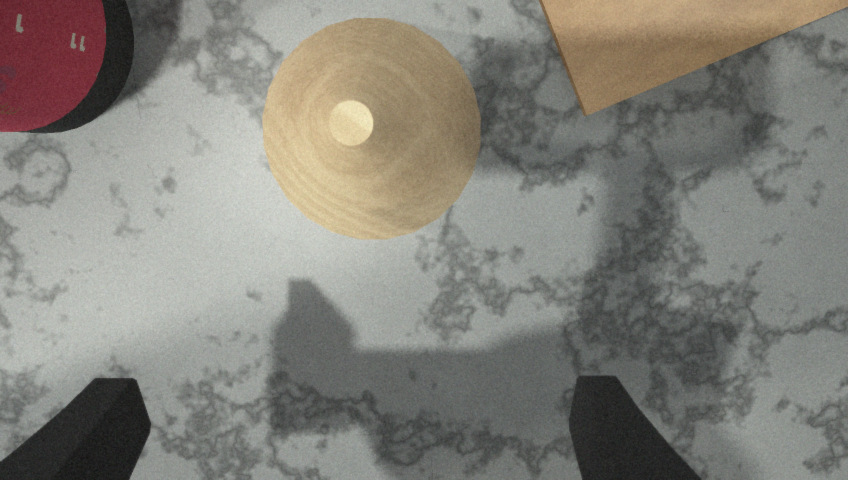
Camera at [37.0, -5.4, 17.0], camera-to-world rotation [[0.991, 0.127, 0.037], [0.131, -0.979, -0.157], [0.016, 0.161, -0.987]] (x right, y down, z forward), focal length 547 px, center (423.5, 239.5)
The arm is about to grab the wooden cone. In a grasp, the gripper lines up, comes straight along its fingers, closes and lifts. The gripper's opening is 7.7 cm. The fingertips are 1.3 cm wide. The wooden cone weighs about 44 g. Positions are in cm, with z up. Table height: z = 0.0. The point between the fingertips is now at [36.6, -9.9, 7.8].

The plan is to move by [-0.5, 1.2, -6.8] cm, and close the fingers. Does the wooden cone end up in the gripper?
No
